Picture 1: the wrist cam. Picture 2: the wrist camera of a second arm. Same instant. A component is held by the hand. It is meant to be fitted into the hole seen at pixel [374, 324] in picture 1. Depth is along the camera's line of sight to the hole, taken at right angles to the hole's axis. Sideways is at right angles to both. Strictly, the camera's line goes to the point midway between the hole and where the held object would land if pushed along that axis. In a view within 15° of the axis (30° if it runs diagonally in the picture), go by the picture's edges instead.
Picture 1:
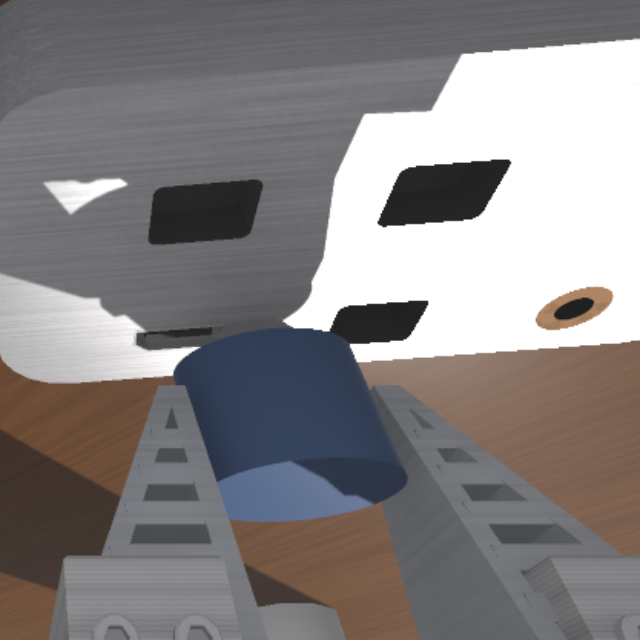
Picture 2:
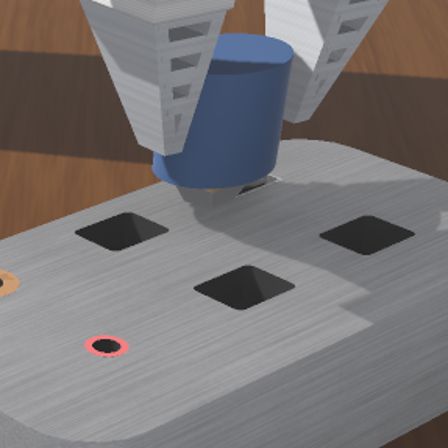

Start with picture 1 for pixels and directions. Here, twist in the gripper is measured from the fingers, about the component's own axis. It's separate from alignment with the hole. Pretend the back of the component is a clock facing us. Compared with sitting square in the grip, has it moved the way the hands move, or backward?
It has moved backward, 12°.
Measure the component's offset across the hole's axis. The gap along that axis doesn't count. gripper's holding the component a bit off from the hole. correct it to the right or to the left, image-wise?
to the right
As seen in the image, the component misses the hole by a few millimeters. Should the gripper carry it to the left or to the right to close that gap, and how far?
To the right, 18.2 mm
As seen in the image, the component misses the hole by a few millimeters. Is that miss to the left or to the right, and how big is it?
To the left, 18.2 mm
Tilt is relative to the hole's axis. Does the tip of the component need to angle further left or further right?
Further left
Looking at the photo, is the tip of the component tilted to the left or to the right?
To the right.
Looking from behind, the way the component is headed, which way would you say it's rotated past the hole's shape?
Counterclockwise.
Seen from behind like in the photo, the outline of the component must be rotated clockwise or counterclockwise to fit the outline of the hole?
clockwise
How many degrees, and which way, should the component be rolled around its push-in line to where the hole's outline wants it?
7° clockwise.
